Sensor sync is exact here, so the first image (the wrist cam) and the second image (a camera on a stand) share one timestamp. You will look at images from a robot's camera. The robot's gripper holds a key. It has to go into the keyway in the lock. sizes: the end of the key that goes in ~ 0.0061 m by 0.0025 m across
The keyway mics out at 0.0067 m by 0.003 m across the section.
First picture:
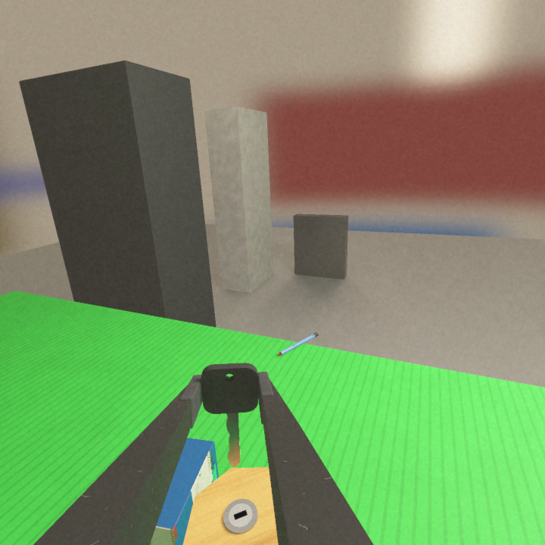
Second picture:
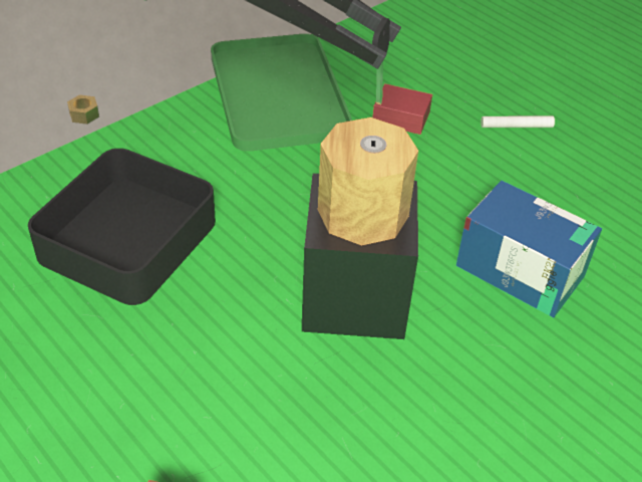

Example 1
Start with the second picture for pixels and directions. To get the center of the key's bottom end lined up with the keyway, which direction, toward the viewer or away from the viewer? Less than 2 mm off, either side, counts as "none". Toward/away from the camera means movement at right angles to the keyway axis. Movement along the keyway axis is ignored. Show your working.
The second picture: bottom at (379, 103), keyway at (373, 143)
The first picture: bottom at (234, 464), keyway at (240, 514)
Let g be the gap along the axis, d the offset away from the second picture's camera, and s the offset to the right in the second picture
s ≈ 1.2 mm
In the second picture it looks 25.6 mm out along the axis: 0.78 g + 0.63 d = 25.6
In the first picture it looks -0.5 mm across the axis (right is positive): -0.99 d - 0.15 s = -0.5
Solving: g = 32.6 mm, d = 0.3 mm
Final answer: none
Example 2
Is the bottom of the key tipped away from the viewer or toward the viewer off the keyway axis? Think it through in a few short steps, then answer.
If it were straight, the key would be seen about 54° from end-on
It's seen about 52° from end-on
Its rear end leans 54 - 52 = 2° toward the viewer, so its bottom points away from the viewer
Final answer: Away
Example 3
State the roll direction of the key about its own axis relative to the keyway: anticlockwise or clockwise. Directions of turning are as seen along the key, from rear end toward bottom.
Clockwise
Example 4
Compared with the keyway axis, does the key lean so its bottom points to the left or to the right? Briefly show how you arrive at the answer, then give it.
Bottom at (379, 103)
50 mm back along its center line: (381, 36)
If it were straight, that would be at (386, 35)
The difference has a component of 5.2 px to the left
At about 1.68 px/mm, that's 5.2 / 1.68 = 3.1 mm
Its rear end leans asin(3.1 / 50) = 4° that way, so its bottom points to the right
Final answer: Right
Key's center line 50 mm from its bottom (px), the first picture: (229, 380)
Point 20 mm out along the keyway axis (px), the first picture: (237, 485)
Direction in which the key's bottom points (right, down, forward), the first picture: [0.00, 0.93, 0.37]
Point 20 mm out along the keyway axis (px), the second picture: (375, 119)
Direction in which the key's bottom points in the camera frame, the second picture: [0.03, 0.69, 0.72]
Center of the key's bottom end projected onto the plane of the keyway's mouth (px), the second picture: (375, 143)
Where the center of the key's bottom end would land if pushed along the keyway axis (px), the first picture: (239, 513)
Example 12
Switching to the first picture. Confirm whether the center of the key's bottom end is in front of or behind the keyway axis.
Behind
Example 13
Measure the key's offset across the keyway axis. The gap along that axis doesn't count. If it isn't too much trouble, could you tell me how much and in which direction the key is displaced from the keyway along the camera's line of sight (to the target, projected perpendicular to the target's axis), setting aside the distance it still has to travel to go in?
1.1 mm away from the camera
